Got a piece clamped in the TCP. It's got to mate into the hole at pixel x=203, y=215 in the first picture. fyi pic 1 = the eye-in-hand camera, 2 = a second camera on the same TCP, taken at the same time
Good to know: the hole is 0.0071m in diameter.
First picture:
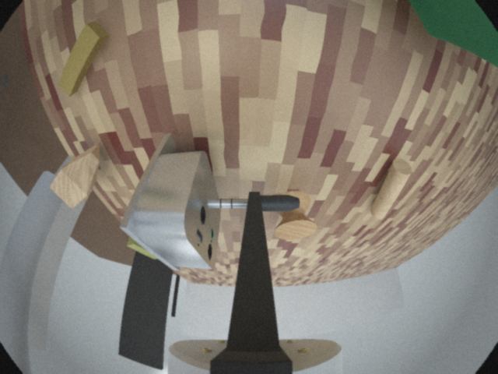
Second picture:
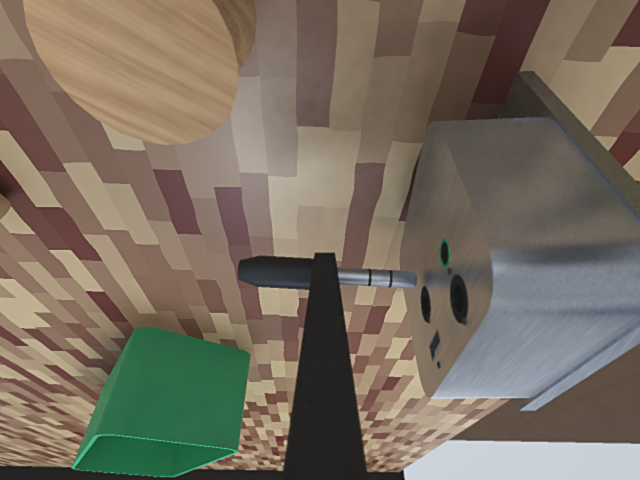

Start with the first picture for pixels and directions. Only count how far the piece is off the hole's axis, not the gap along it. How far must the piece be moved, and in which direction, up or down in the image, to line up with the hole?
8.3 mm down
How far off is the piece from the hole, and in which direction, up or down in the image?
8.3 mm up
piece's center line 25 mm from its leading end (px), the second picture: (347, 276)
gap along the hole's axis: 1.7 mm
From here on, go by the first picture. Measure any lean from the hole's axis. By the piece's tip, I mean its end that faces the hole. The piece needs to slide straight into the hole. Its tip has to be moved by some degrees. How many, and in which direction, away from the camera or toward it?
5 degrees, away from the camera.
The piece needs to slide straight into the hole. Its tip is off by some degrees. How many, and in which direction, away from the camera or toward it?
5 degrees, toward the camera.
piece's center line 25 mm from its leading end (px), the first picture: (243, 203)
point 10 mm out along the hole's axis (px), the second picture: (396, 304)
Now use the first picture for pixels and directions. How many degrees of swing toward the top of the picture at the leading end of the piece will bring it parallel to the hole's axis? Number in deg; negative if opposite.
-1
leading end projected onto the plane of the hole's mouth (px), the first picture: (205, 203)
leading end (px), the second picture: (415, 280)
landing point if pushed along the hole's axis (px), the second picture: (420, 280)
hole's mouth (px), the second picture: (425, 304)
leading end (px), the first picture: (207, 203)
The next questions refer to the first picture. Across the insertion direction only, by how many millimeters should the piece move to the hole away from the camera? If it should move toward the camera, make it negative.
-5.6 mm
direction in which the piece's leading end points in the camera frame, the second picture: [1.00, 0.06, -0.01]
